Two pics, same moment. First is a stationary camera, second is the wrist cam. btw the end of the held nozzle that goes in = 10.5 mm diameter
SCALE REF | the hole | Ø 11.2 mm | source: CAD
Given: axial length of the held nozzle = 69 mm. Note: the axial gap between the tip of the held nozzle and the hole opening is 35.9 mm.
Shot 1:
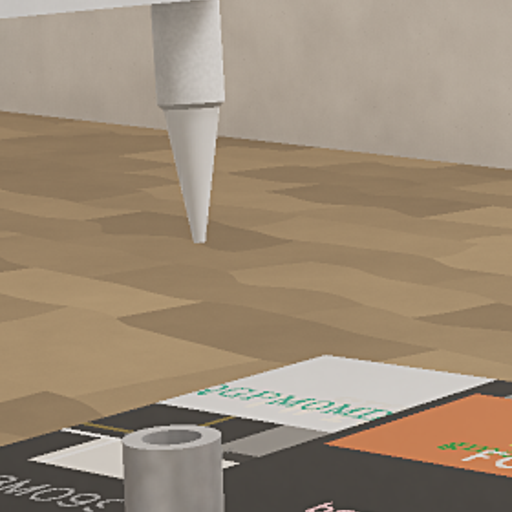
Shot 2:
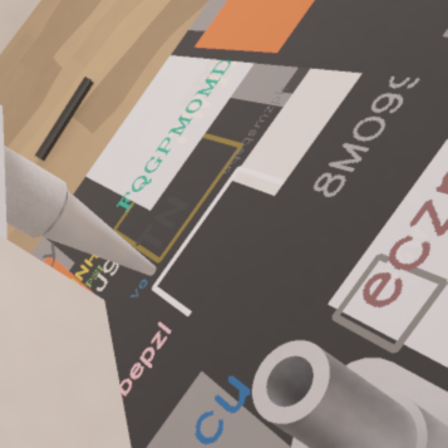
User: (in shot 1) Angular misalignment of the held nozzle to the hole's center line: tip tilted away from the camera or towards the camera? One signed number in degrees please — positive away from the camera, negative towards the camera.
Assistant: -4
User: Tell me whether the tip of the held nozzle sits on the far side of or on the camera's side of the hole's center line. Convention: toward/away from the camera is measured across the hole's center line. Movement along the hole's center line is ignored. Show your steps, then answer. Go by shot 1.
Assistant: Shot 1: tip at (199, 242), hole at (171, 437)
Shot 2: tip at (152, 270), hole at (289, 381)
Let g be the gap along the axis, d the offset away from shot 1's camera, and s the offset to the right in shot 1
s ≈ 6.6 mm
In shot 1 it looks 35.5 mm out along the axis: 0.97 g + 0.24 d = 35.5
In shot 2 it looks -2.9 mm across the axis (down is positive): 0.7 d - 0.72 s = -2.9
Solving: g = 35.9 mm, d = 2.6 mm
Answer: Far side
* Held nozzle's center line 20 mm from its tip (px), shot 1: (192, 134)
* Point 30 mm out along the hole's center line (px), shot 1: (165, 277)
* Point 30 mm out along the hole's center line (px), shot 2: (182, 308)
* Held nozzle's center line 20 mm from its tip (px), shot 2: (71, 223)
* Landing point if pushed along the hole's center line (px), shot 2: (277, 356)
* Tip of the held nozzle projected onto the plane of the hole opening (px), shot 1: (207, 431)
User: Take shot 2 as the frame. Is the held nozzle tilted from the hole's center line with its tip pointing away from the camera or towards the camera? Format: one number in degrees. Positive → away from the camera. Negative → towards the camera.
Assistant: -2
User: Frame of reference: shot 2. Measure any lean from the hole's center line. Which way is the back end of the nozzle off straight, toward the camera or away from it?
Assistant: Away from the camera, by 2°.
